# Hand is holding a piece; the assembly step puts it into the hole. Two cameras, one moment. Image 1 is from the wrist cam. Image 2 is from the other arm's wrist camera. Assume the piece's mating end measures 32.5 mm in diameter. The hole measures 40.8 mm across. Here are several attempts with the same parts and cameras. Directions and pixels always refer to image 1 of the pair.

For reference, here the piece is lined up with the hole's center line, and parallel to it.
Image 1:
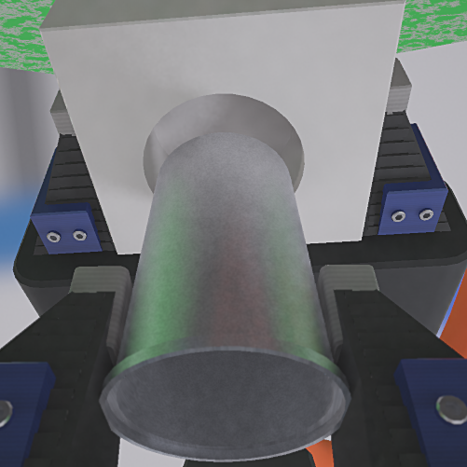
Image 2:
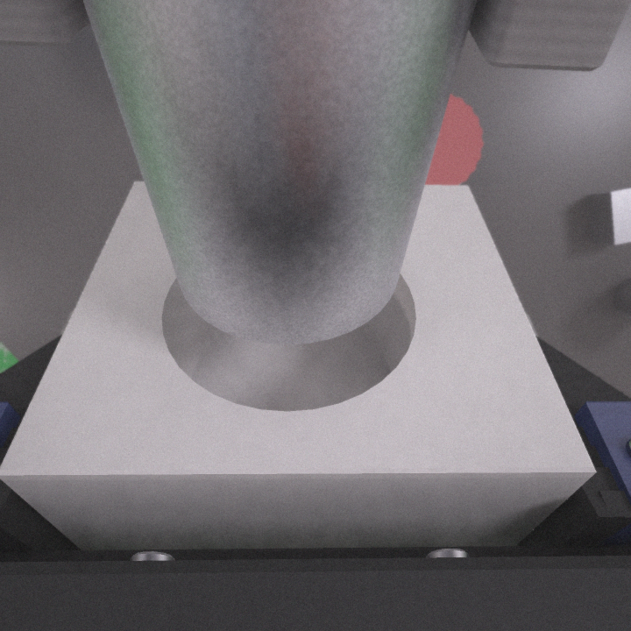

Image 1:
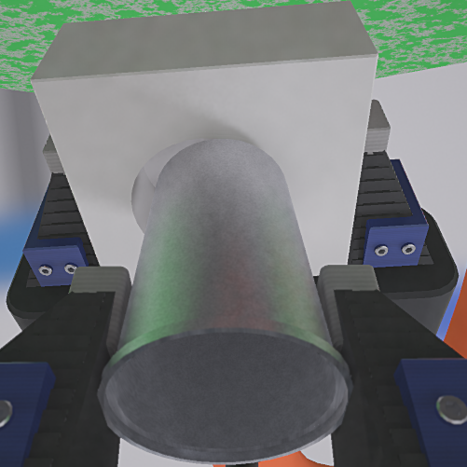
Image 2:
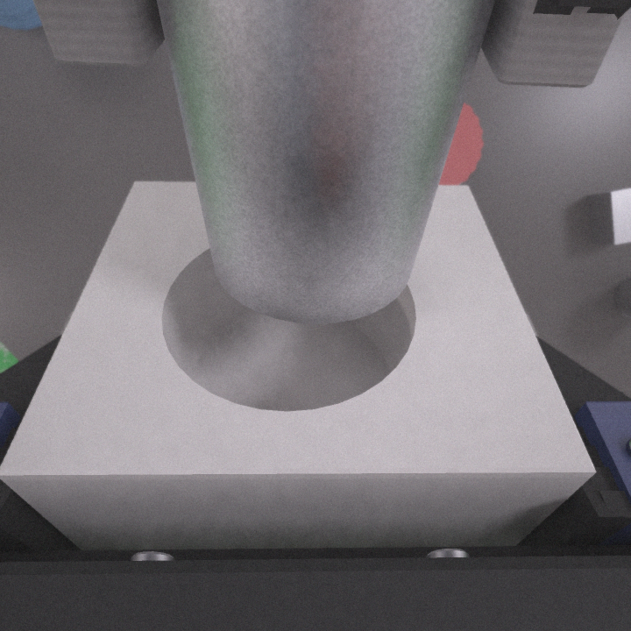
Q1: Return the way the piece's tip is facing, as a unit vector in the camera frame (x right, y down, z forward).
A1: [-0.03, -0.71, 0.71]

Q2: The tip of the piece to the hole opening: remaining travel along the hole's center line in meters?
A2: 0.005 m

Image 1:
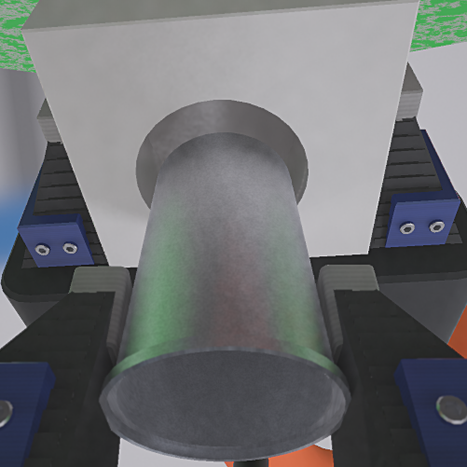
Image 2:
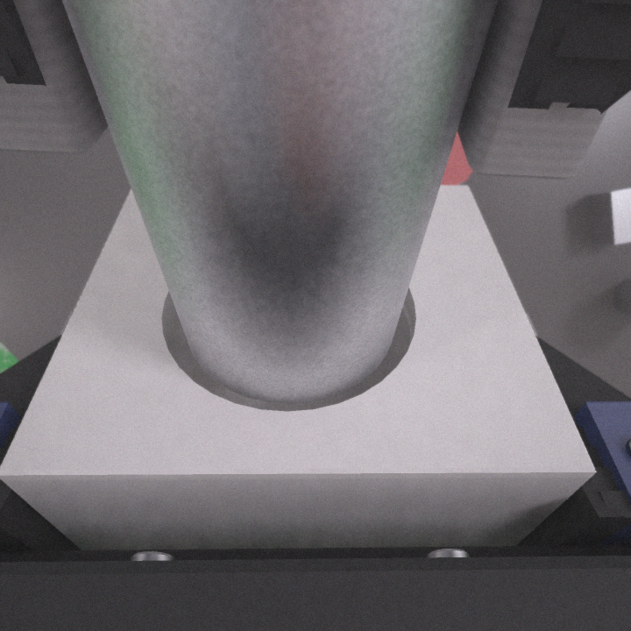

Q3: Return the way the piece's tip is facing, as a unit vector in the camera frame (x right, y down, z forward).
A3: [-0.01, -0.76, 0.65]

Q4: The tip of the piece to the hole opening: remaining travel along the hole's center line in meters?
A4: 0.000 m

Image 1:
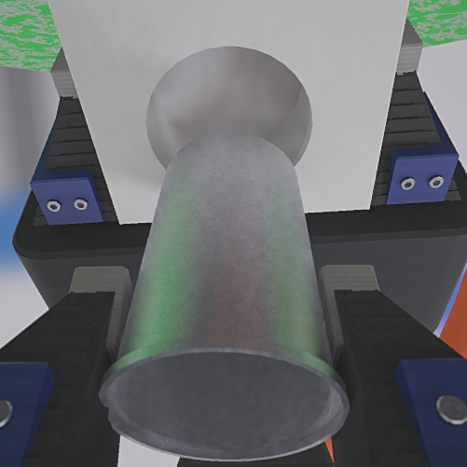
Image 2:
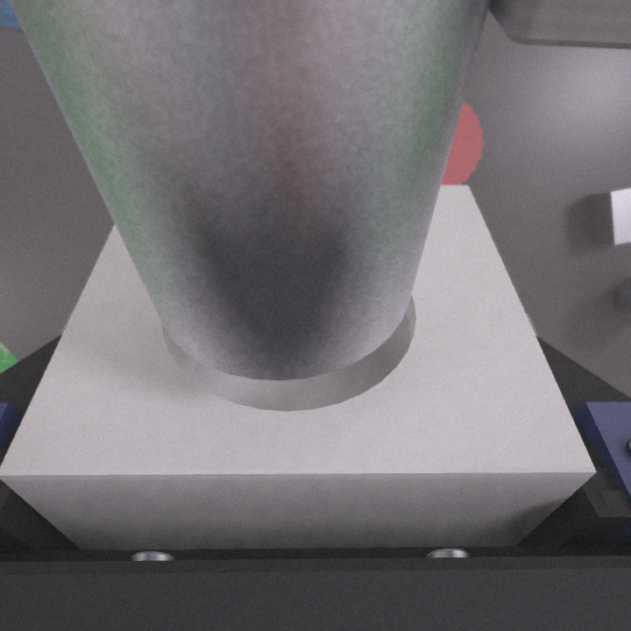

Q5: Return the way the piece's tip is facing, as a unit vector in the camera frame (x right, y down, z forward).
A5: [0.02, -0.76, 0.65]

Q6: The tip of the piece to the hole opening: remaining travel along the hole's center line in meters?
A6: 0.013 m

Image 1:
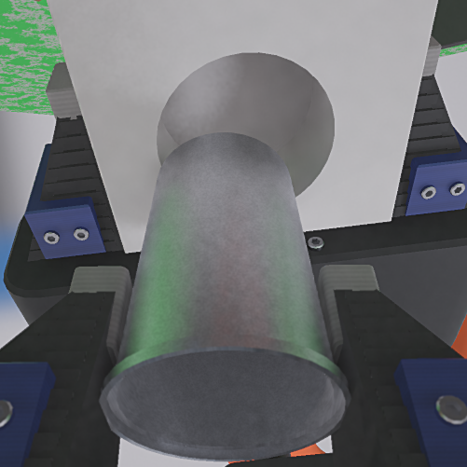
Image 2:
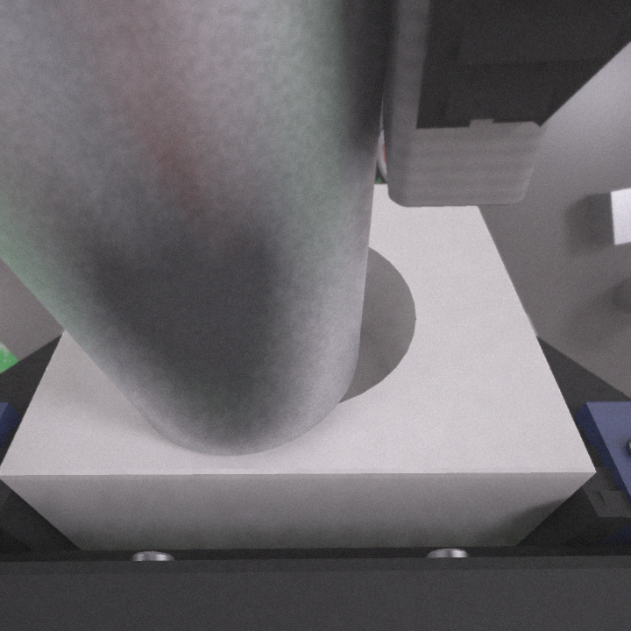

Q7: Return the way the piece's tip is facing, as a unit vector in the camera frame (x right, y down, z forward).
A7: [-0.01, -0.76, 0.65]

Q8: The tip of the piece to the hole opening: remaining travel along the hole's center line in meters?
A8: 0.002 m

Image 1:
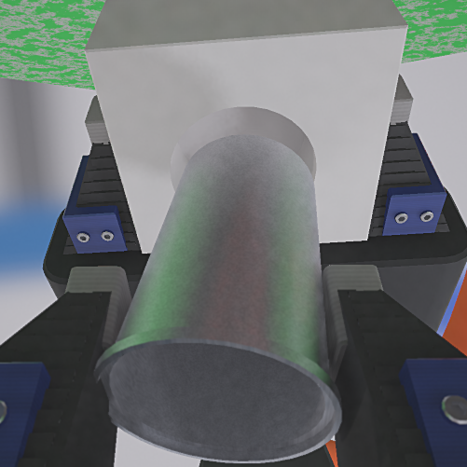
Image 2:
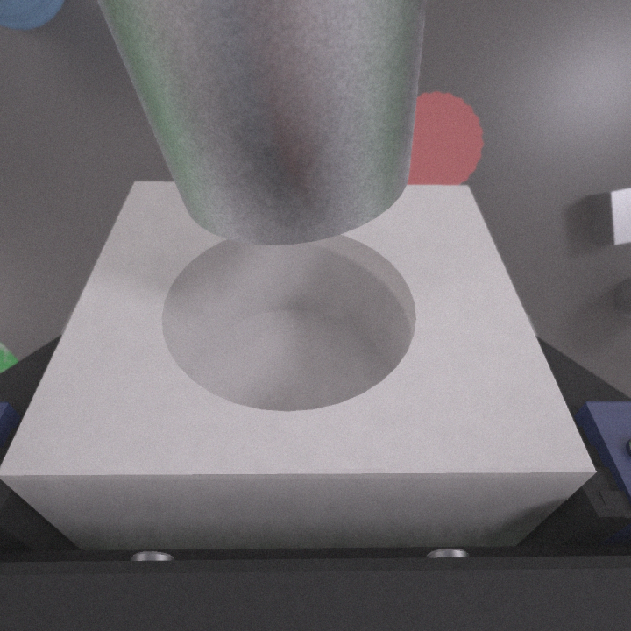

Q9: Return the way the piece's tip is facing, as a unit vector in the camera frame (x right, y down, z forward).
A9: [0.12, -0.74, 0.67]

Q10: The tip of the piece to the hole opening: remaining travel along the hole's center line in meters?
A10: 0.019 m
